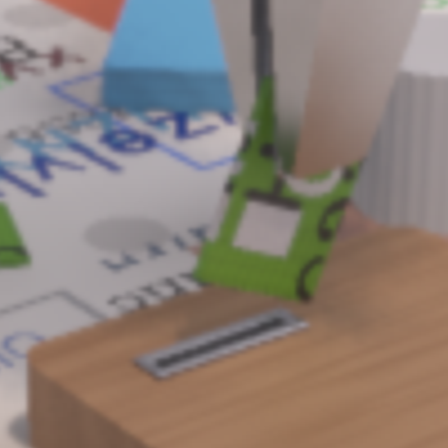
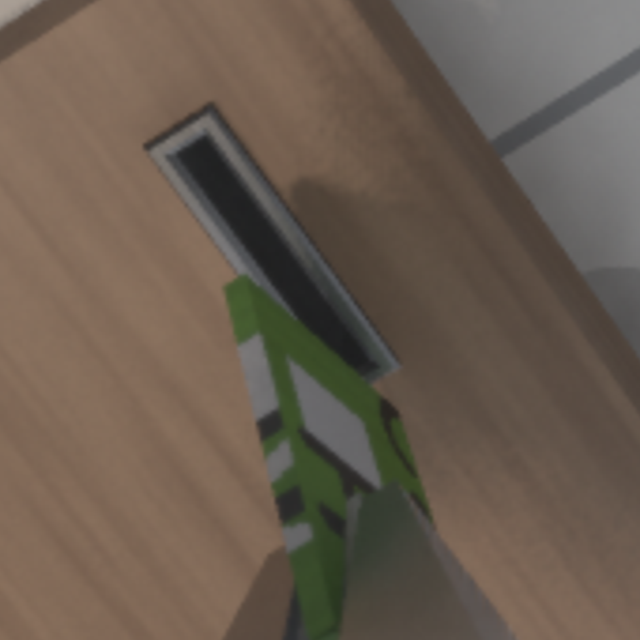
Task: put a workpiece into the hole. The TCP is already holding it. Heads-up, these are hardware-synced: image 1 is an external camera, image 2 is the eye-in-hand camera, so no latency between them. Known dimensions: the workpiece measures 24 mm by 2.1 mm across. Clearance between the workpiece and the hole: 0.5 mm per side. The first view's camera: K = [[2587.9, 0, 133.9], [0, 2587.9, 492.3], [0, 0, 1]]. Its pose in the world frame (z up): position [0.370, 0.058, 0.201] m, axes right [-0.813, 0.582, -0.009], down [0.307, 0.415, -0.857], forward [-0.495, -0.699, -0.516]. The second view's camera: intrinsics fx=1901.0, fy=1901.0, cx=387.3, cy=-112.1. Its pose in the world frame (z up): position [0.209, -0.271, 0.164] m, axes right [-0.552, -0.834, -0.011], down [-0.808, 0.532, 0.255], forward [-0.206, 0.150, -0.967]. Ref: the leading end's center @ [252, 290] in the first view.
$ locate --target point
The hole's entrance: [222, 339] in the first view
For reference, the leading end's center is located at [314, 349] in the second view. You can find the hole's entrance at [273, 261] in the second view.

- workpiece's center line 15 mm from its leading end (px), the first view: [285, 199]
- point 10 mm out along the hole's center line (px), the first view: [222, 280]
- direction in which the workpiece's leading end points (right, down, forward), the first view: [-0.33, 0.91, 0.24]
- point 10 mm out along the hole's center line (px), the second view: [264, 317]
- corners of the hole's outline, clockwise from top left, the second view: [173, 156], [204, 137], [370, 364], [340, 382]
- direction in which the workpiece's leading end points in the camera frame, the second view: [-0.25, -0.57, 0.78]
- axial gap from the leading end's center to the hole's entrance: 6.3 mm
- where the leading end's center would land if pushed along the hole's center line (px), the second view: [317, 313]
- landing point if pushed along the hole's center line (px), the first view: [251, 327]
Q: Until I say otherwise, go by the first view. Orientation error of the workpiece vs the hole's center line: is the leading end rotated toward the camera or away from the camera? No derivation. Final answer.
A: toward
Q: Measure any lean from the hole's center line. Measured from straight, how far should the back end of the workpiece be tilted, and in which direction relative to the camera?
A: 17°, toward the camera
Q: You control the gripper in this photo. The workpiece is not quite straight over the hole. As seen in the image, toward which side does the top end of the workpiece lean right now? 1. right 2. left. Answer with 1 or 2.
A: 1
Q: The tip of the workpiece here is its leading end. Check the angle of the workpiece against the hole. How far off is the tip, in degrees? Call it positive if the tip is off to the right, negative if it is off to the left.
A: -19°
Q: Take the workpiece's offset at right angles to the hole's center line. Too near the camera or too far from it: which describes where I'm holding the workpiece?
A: Too far from it.
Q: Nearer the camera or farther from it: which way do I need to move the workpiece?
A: Nearer the camera.
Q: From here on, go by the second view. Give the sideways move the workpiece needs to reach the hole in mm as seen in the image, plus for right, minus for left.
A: -4.3 mm
